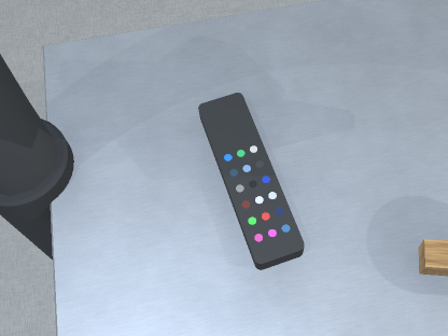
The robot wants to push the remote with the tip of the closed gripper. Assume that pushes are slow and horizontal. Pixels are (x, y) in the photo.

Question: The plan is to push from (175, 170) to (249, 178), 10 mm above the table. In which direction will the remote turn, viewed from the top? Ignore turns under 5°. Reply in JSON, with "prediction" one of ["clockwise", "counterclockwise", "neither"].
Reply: {"prediction": "neither"}

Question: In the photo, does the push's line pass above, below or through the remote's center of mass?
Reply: Through it

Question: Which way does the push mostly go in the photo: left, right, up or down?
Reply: right
